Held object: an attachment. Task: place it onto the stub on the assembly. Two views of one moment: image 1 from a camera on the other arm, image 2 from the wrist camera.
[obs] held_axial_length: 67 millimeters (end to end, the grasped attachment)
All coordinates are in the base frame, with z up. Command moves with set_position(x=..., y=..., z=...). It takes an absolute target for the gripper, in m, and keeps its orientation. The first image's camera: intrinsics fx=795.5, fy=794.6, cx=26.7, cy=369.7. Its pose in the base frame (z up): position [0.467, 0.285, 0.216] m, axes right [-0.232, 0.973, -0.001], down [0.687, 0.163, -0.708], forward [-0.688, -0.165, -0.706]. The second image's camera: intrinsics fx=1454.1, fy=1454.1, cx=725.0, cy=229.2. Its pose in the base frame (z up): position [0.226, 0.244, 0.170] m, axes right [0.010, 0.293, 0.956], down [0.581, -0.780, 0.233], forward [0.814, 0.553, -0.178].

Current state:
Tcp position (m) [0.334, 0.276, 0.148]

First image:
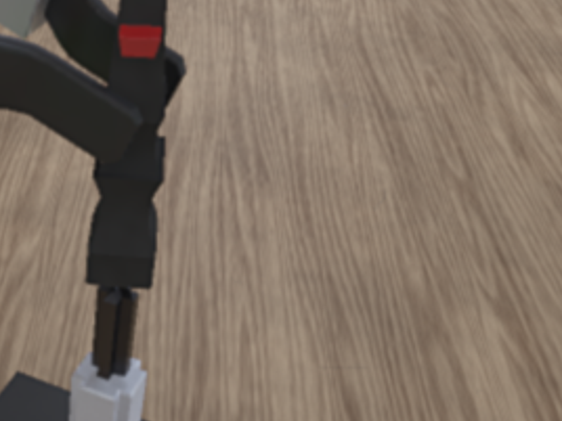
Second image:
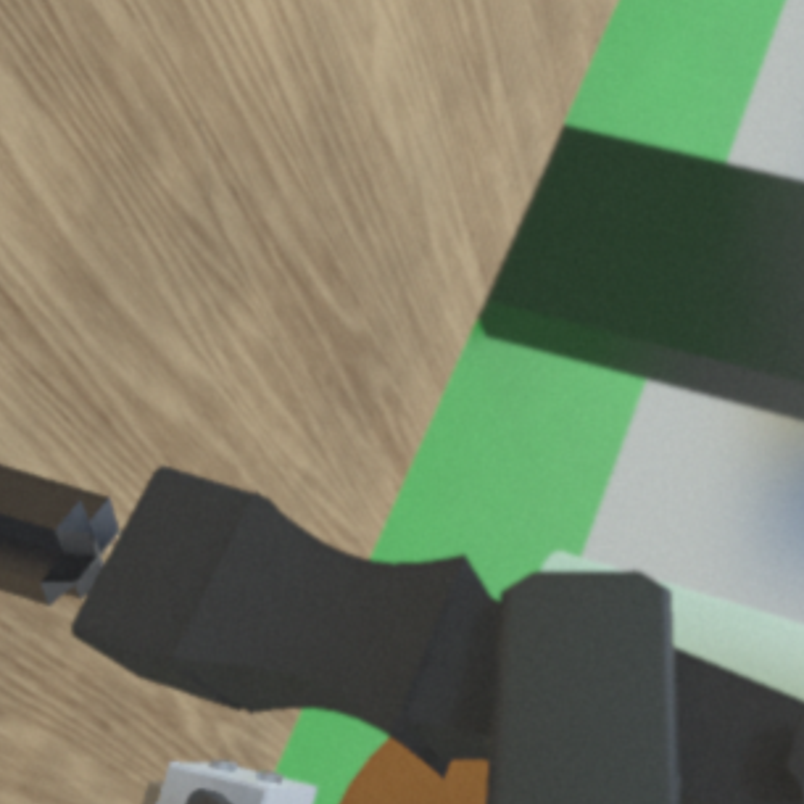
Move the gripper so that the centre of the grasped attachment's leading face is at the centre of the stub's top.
set_position(x=0.334, y=0.276, z=0.144)
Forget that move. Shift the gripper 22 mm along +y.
set_position(x=0.334, y=0.298, z=0.148)
